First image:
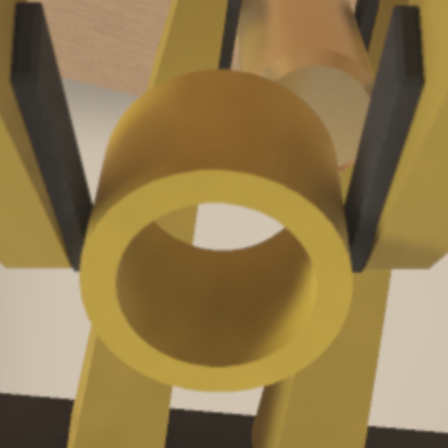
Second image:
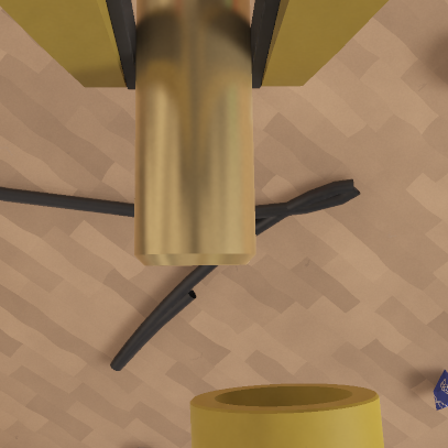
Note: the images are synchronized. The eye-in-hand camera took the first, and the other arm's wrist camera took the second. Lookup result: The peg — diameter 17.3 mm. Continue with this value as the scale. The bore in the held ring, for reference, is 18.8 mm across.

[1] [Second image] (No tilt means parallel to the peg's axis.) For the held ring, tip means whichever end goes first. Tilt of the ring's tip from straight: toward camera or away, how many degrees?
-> Away, 2°
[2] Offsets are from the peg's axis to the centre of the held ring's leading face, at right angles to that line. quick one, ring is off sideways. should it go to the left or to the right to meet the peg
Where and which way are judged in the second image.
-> to the left
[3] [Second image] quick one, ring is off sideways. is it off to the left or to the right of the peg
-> to the right
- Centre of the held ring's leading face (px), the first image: (221, 177)
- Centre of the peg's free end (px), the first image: (314, 121)
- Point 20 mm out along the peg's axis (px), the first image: (330, 200)
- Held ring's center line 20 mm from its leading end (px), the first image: (216, 283)
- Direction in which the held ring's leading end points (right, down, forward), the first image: [0.00, -0.62, 0.79]
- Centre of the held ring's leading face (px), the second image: (282, 395)
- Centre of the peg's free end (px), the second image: (195, 265)
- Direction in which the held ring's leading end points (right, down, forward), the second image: [-0.05, -0.97, 0.23]
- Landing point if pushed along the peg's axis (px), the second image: (279, 264)
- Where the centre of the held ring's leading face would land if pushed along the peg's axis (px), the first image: (218, 110)
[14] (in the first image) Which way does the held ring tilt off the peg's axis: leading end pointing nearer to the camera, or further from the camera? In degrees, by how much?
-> Nearer, 2°
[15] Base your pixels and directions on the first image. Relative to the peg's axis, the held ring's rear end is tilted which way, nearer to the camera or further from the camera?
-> Further
